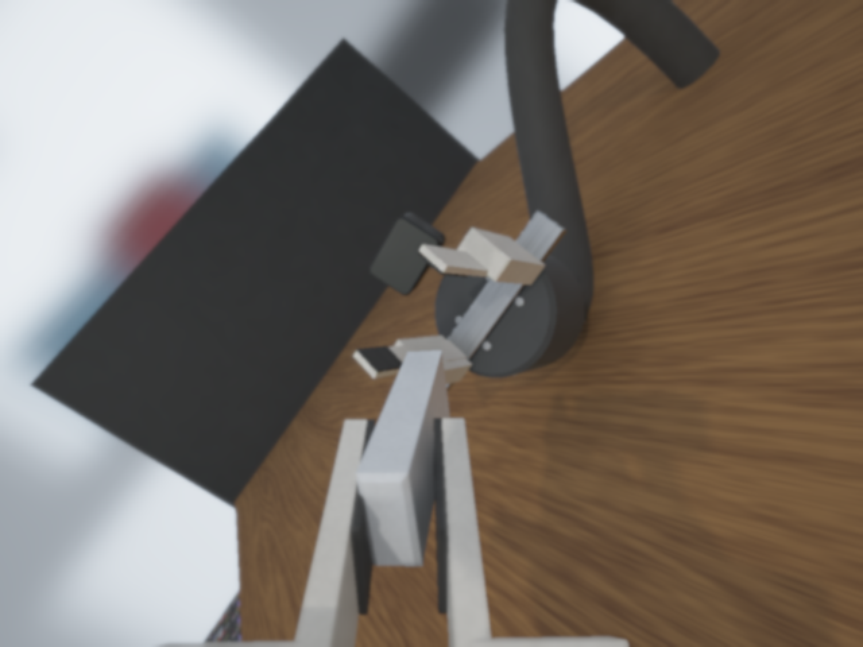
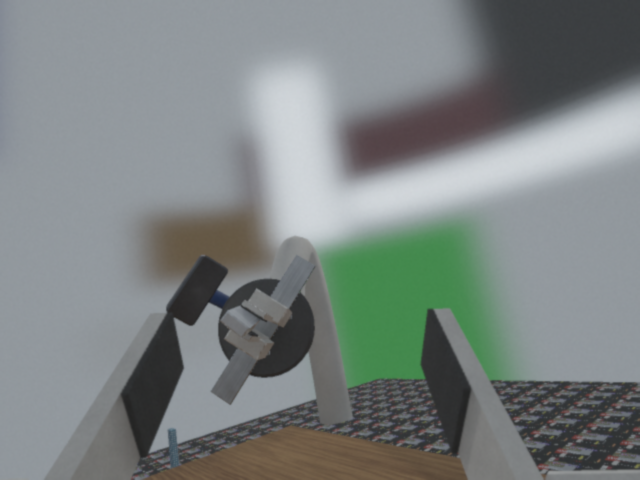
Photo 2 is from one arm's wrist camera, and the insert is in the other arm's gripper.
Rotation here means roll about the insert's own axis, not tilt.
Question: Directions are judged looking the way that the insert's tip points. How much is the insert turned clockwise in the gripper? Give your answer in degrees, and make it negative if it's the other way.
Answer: -6
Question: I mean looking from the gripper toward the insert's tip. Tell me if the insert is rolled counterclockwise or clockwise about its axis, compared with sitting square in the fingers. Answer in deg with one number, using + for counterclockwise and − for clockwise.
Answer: 6
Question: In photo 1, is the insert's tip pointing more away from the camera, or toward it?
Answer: away
